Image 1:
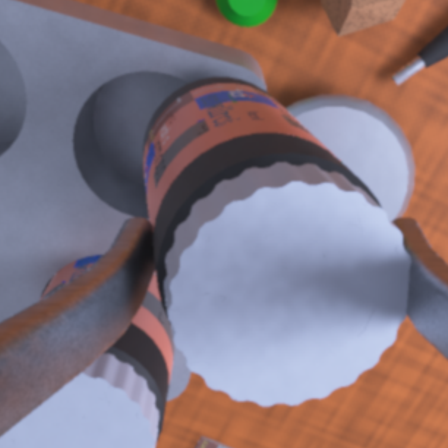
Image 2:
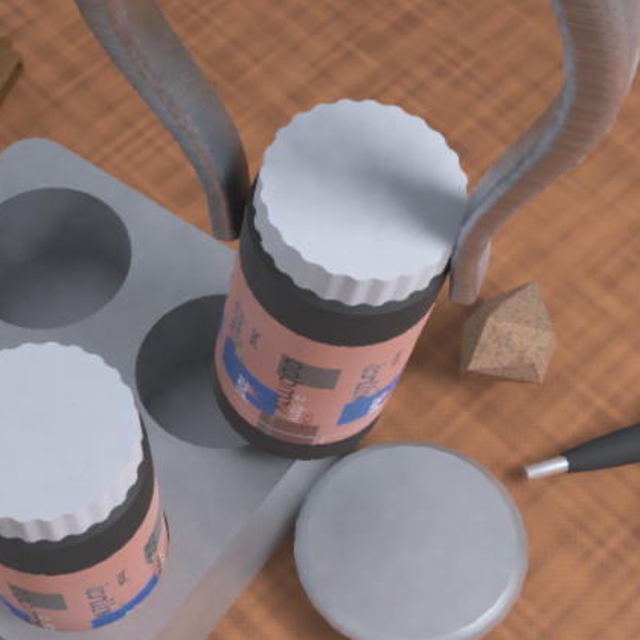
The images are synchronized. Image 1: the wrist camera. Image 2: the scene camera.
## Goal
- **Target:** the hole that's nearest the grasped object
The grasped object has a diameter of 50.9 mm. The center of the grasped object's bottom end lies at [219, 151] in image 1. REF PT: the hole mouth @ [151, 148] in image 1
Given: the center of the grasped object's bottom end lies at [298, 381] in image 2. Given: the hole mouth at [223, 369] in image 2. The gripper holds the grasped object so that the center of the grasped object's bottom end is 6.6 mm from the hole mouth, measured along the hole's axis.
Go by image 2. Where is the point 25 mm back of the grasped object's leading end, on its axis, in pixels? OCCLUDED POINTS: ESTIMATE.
[311, 343]
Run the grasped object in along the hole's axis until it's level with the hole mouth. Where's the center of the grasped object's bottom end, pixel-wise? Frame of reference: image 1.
[219, 146]
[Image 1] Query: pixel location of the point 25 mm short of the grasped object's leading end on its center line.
[231, 174]
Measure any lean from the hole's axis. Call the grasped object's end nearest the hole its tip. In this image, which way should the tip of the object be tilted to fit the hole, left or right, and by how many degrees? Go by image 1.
Right, 9 degrees
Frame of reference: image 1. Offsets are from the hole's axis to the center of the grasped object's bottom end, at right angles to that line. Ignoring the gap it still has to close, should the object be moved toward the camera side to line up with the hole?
No
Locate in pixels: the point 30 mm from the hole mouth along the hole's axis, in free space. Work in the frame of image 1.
[139, 174]
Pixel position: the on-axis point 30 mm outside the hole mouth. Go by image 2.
[218, 317]
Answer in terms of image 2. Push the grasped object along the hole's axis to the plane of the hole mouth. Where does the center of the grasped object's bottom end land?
[298, 392]
